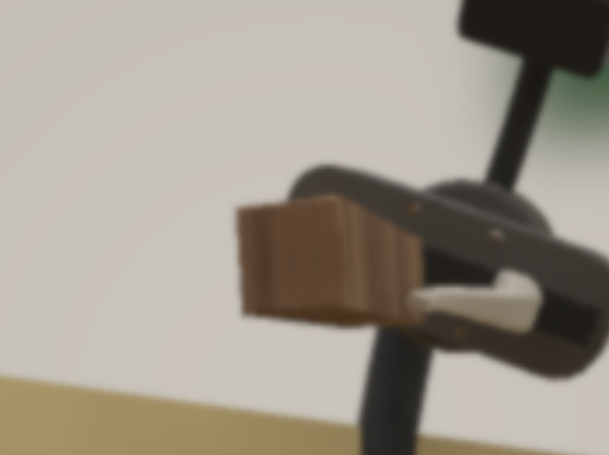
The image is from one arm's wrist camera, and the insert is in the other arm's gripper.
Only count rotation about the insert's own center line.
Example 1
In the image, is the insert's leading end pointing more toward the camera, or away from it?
Toward

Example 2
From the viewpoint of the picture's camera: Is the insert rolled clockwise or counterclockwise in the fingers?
Counterclockwise

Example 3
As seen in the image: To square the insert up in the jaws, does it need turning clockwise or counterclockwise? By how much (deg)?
Clockwise, 24.3°
